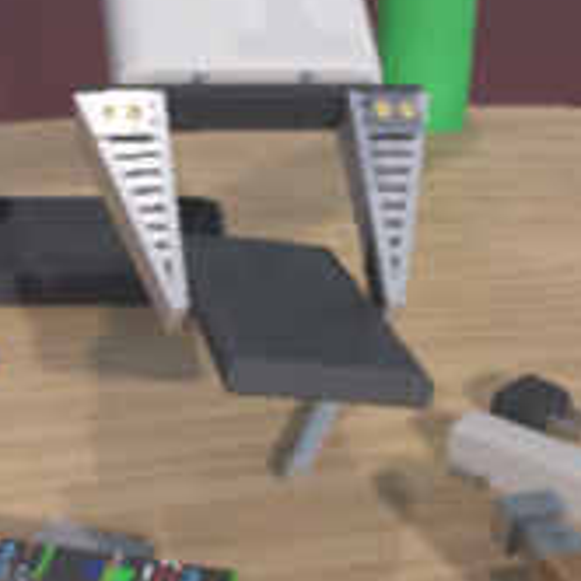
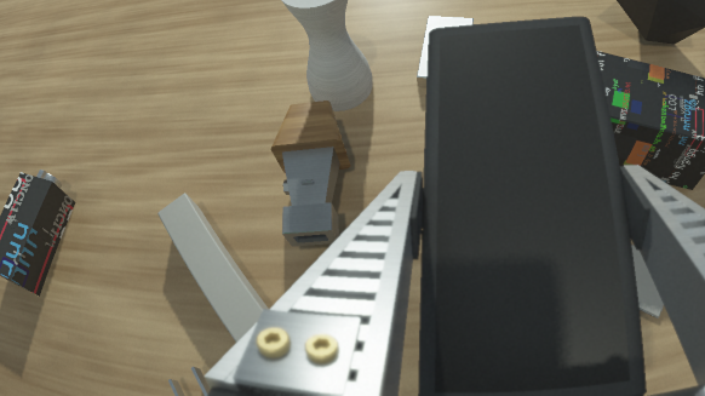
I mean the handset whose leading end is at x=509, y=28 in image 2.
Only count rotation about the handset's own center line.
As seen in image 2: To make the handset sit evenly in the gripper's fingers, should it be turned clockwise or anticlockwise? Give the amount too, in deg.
7 deg clockwise
